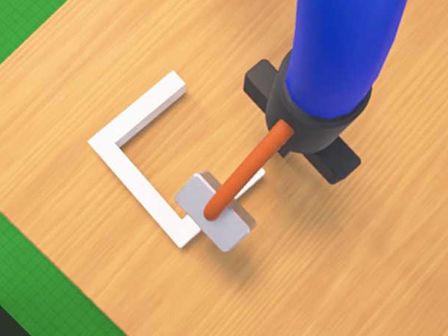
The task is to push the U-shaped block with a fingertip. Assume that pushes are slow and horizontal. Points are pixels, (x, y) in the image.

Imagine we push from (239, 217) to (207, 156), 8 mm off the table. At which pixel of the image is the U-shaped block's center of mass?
(166, 168)

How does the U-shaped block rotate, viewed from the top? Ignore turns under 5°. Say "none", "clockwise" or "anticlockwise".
anticlockwise
